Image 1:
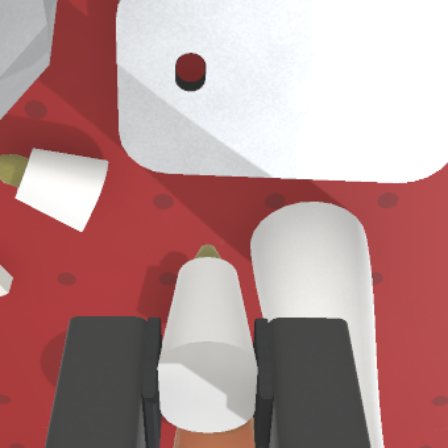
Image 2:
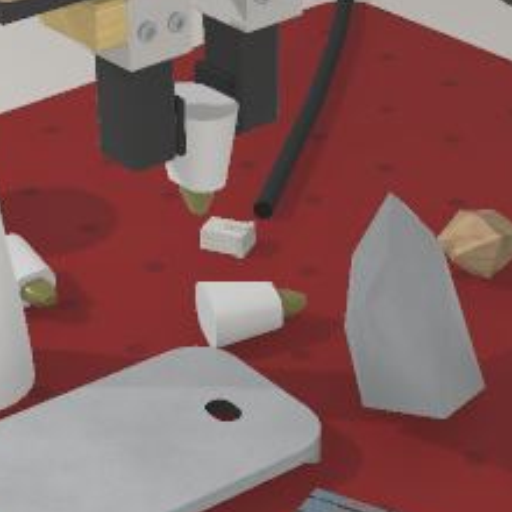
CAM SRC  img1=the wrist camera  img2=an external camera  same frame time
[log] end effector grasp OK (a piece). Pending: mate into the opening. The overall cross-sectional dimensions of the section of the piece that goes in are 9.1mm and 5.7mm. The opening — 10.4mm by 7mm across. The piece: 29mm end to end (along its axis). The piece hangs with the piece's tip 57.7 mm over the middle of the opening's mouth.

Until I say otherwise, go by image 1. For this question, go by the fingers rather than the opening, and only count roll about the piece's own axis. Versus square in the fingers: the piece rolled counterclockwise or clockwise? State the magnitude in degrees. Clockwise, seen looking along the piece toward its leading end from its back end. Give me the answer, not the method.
0°
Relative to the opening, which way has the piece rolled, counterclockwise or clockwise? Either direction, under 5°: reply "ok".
ok
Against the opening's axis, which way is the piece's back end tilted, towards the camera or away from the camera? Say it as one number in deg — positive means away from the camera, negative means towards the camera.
0
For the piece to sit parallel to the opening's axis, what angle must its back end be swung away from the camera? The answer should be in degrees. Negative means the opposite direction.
0
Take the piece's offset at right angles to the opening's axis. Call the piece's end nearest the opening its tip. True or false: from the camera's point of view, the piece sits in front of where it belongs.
False
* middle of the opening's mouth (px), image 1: (190, 72)
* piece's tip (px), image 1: (207, 253)
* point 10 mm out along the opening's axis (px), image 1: (189, 95)
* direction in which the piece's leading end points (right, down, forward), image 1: [0.02, -0.61, 0.79]
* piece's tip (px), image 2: (197, 210)
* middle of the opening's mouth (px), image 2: (223, 410)
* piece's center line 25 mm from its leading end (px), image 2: (195, 115)
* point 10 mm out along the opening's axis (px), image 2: (222, 377)
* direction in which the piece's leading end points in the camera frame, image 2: [0.01, 0.87, 0.49]
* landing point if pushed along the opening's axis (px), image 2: (202, 411)
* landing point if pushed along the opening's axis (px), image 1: (208, 84)
